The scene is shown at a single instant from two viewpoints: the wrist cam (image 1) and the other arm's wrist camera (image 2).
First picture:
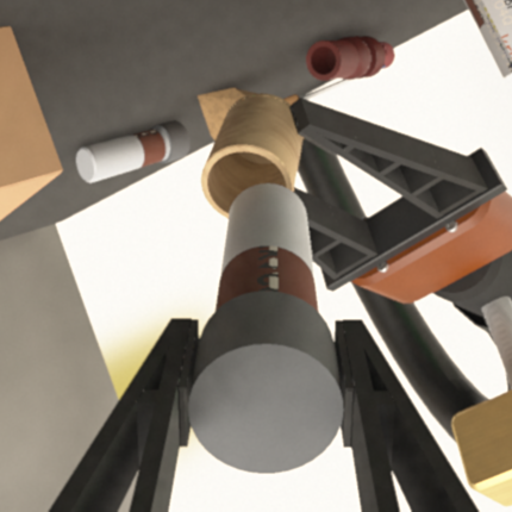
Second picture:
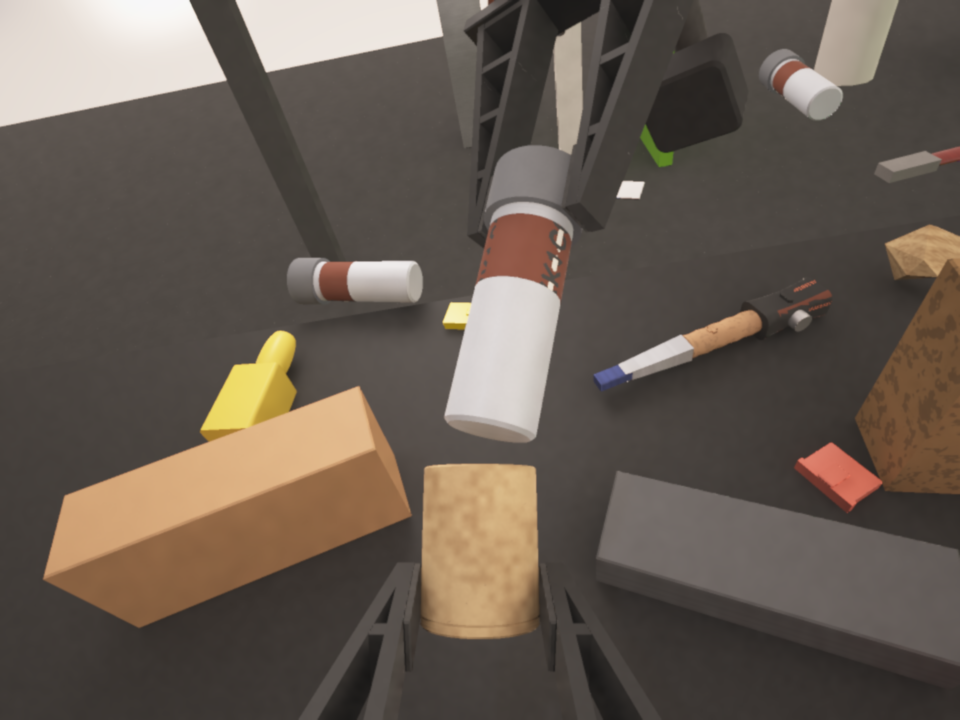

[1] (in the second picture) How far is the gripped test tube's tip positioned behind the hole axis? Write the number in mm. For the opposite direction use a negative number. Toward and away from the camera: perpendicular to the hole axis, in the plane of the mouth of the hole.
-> -8.3

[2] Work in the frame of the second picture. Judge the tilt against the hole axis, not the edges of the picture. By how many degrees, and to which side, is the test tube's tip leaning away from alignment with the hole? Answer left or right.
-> 12 degrees, left

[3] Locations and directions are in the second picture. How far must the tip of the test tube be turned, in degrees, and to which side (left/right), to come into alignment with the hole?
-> 12 degrees, right

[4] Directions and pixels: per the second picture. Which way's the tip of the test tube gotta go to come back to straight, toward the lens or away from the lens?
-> Away

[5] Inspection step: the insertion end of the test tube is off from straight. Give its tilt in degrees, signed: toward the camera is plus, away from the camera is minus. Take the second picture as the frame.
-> 3°
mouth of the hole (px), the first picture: (246, 186)
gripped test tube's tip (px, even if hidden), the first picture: (267, 218)
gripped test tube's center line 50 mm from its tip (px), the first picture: (266, 334)
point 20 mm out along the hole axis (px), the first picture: (233, 230)
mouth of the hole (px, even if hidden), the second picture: (479, 467)
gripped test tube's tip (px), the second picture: (488, 431)
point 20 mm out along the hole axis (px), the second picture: (479, 386)
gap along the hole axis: 7.6 mm
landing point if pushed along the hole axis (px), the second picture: (489, 465)
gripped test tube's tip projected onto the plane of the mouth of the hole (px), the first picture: (271, 202)

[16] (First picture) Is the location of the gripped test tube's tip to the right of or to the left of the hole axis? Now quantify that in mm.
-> right, 7.9 mm
